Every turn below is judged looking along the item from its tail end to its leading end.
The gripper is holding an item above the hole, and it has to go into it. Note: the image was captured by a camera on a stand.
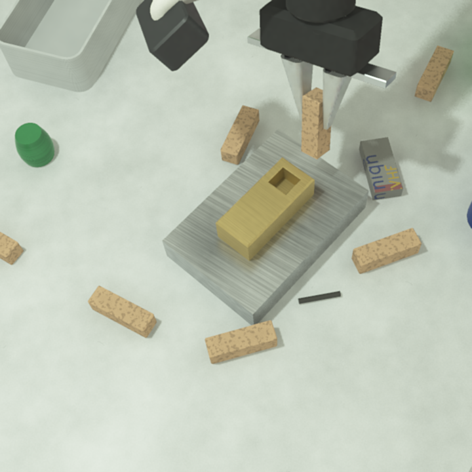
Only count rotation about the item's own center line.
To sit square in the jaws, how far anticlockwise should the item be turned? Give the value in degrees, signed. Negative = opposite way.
8
